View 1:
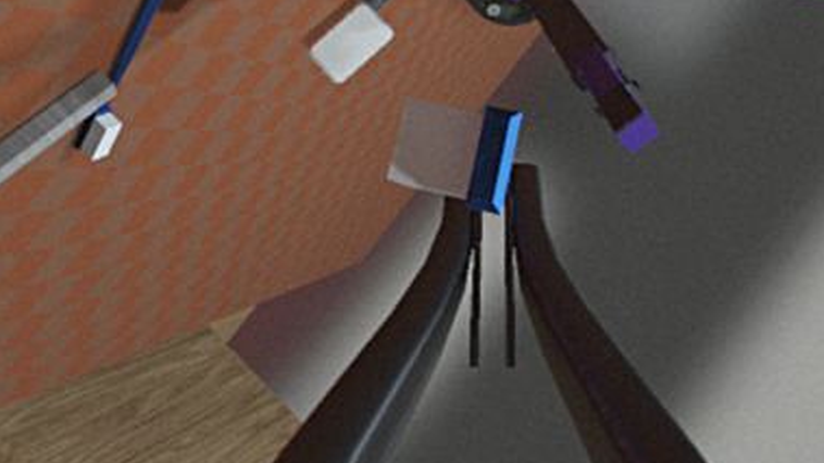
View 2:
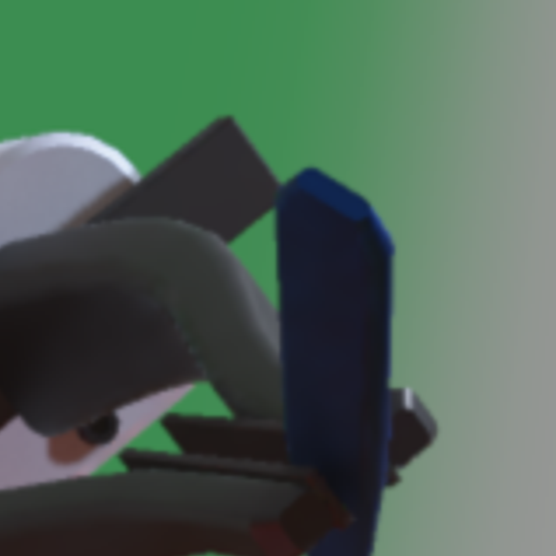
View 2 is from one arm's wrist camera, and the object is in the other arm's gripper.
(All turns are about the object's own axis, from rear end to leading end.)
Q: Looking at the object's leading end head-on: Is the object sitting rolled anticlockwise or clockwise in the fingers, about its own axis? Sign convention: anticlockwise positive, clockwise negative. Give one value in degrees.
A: +12
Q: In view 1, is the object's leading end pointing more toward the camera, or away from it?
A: Away
